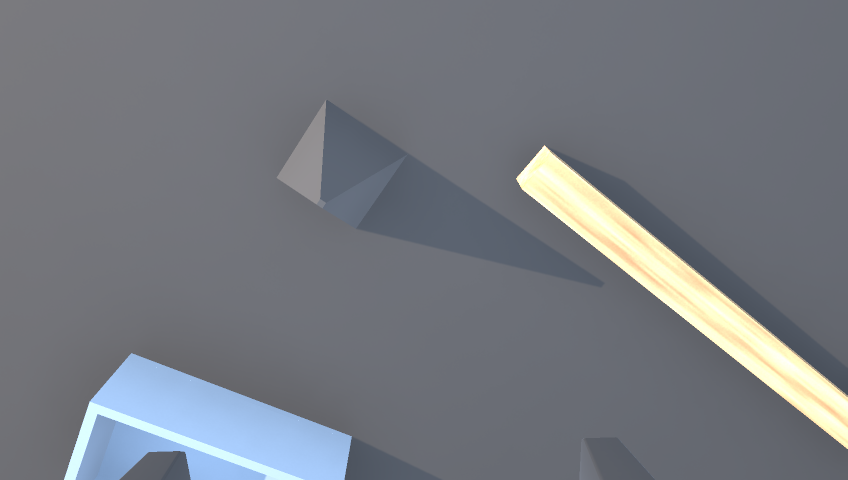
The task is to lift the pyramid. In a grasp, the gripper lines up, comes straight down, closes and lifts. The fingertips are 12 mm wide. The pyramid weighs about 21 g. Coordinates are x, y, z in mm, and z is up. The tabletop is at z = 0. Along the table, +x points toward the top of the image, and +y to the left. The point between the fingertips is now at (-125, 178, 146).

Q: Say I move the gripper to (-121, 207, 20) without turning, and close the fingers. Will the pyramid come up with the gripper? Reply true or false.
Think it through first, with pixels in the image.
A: Open fingertips: (229, 225) and (419, 218)
Their height above the table: 20 mm
Way in: clear.
The fingers overlap it by 12 mm from their tips.
They meet a corner or a slope.
That's too steep for friction to hold.
Answer: false
